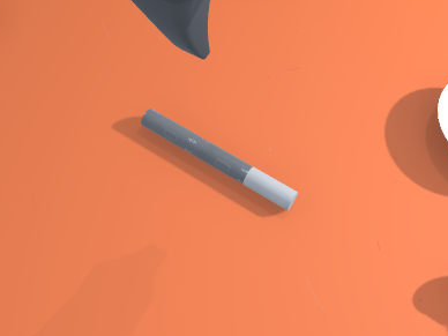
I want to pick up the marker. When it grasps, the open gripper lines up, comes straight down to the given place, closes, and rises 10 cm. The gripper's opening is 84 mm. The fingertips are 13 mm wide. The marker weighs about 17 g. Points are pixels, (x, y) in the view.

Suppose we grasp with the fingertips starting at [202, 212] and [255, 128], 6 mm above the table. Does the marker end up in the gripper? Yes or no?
Yes
